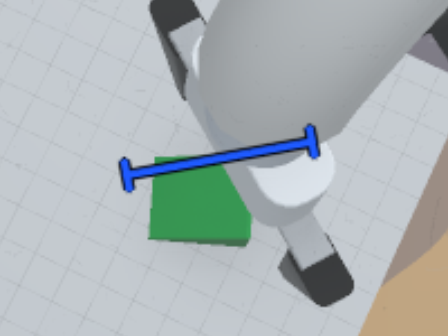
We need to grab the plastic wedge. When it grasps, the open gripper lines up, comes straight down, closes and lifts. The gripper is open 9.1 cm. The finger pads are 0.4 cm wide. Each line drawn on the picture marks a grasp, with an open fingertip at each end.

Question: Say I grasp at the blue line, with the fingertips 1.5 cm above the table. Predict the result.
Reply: It slips out as the fingers close.
